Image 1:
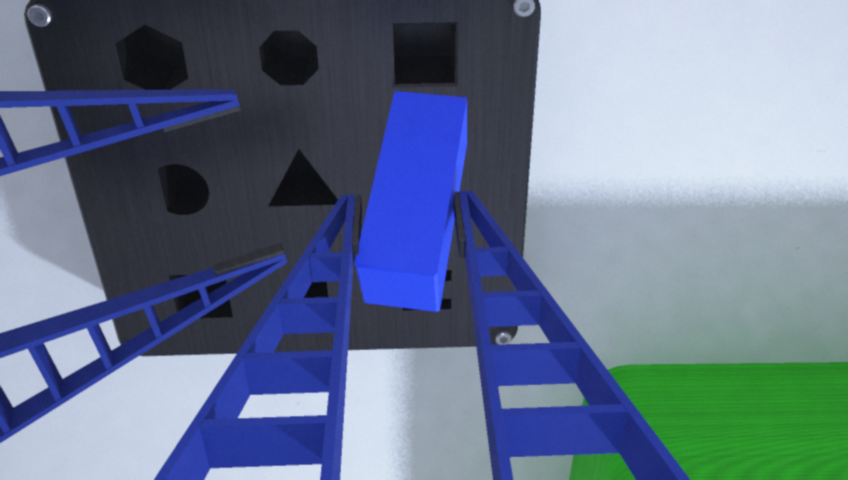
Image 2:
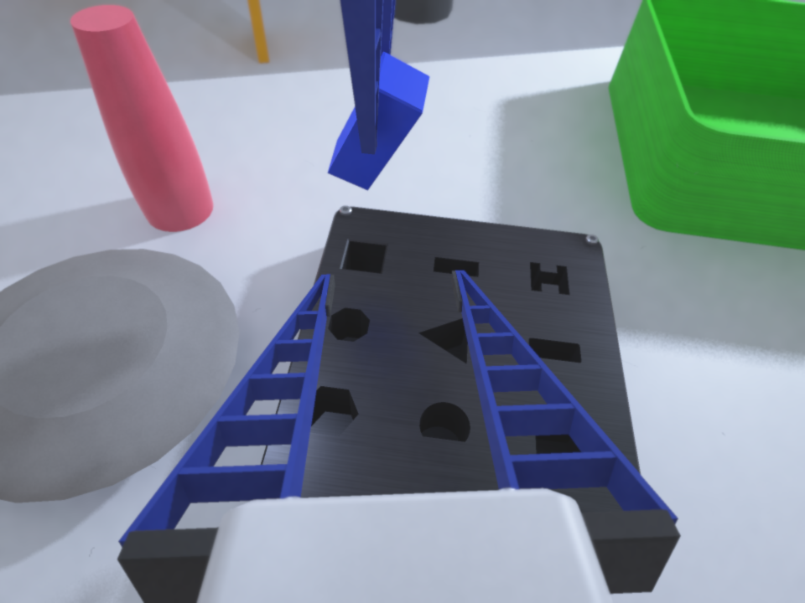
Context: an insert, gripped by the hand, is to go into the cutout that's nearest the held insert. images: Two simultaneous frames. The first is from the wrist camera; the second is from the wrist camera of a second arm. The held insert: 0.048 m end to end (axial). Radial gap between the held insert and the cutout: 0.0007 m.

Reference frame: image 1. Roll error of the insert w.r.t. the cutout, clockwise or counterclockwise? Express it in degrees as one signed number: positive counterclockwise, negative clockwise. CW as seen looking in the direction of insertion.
0.4
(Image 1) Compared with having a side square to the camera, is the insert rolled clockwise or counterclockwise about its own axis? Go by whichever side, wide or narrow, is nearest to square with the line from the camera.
Counterclockwise
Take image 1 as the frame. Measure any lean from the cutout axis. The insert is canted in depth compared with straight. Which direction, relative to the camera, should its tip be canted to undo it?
Away from the camera
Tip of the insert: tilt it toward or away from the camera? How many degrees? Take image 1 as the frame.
Away, 23.9°
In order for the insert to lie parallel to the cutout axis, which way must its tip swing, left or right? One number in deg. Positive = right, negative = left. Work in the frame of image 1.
-12.9
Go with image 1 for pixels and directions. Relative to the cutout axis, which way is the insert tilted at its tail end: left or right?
Left
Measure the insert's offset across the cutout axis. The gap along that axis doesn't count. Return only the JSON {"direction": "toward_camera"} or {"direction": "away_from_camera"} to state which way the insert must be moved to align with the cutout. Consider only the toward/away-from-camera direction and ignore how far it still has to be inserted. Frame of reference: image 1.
{"direction": "away_from_camera"}
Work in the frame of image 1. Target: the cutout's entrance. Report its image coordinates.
(424, 55)
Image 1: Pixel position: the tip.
(432, 116)
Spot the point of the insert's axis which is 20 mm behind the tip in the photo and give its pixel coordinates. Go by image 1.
(419, 183)
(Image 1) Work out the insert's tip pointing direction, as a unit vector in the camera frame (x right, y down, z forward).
[0.16, -0.84, 0.51]
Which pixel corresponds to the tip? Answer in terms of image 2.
(351, 166)
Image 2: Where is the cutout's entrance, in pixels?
(364, 255)
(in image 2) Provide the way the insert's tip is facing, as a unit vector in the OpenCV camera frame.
[-0.43, 0.34, 0.84]
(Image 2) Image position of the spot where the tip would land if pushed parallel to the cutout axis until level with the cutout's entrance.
(355, 254)
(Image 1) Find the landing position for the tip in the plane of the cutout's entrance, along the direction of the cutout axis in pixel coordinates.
(424, 41)
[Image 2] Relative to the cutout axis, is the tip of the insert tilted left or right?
Left
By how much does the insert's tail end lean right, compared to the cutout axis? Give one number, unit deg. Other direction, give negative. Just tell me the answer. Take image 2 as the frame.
21.6
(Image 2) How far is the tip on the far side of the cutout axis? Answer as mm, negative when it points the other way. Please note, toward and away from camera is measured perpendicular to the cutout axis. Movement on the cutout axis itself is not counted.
0.9
